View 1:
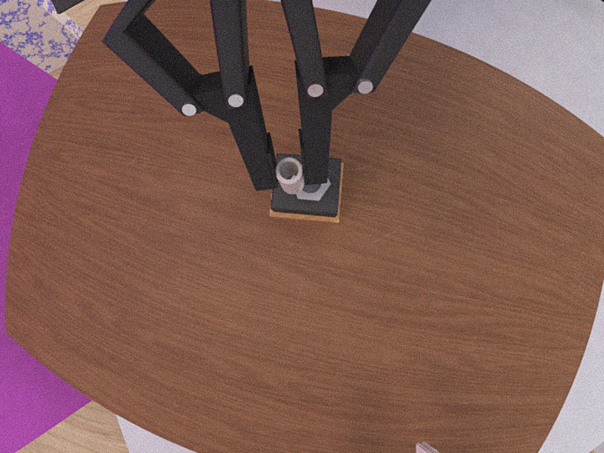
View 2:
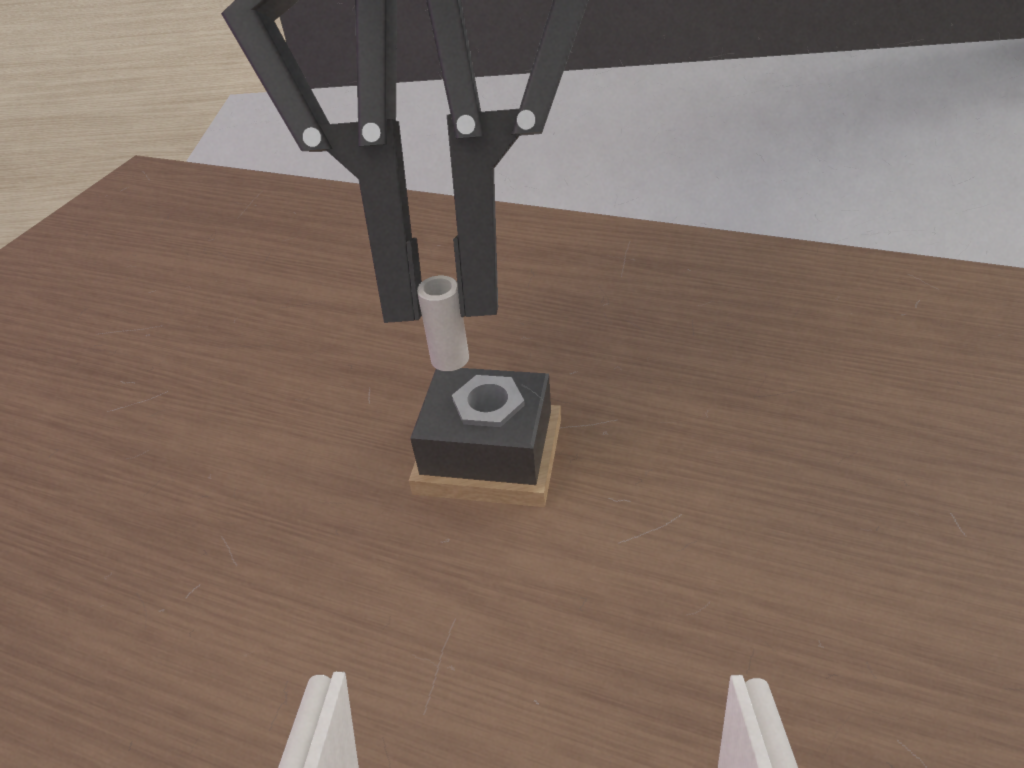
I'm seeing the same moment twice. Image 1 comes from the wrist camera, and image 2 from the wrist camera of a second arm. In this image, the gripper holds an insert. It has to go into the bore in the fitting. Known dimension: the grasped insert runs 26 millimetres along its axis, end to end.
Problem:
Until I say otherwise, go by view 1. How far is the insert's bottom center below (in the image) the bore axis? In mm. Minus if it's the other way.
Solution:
4.7

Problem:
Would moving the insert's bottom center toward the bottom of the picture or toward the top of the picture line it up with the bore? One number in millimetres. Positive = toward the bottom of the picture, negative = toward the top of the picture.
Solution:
-4.7
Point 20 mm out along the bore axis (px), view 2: [481, 349]
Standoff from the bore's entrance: 20.8 mm
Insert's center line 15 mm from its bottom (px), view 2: [443, 318]
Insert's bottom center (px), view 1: [292, 183]
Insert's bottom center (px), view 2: [450, 358]
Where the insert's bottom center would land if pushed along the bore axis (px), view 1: [294, 190]

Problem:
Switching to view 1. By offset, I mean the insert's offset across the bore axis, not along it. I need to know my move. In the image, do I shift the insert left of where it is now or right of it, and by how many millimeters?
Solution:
Right of it, 8.6 mm

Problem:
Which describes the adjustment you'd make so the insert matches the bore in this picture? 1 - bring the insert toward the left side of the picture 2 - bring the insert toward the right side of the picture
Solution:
2
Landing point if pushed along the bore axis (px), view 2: [458, 408]
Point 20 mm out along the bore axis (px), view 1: [310, 173]
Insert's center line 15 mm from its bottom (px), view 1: [290, 176]
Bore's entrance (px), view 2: [487, 397]
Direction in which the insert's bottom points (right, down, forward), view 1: [0.03, 0.05, 1.00]

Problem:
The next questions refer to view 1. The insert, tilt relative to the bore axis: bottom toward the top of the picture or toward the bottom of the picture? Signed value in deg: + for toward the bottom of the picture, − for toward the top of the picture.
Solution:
0
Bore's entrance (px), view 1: [310, 182]
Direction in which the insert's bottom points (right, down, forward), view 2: [0.07, 0.72, 0.69]
